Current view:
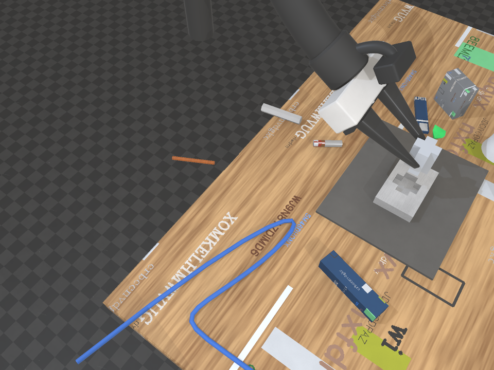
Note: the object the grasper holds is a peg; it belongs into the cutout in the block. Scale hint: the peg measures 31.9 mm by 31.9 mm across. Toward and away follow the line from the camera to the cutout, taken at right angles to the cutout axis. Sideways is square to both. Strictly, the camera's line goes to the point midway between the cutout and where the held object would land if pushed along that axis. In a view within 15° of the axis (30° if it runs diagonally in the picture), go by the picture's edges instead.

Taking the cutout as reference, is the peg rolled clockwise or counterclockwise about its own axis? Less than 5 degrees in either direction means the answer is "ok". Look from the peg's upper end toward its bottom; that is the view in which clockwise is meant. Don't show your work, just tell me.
ok
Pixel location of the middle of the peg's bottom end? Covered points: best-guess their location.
[417, 165]
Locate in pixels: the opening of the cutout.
[406, 183]
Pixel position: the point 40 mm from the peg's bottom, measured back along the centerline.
[427, 146]
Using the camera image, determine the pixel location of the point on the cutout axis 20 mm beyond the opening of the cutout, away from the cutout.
[411, 175]
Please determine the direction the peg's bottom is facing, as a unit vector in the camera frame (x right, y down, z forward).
[0.01, 0.54, 0.84]
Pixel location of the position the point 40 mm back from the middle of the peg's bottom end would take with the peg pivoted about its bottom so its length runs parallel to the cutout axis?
[427, 146]
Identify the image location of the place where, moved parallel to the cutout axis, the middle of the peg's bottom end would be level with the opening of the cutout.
[407, 183]
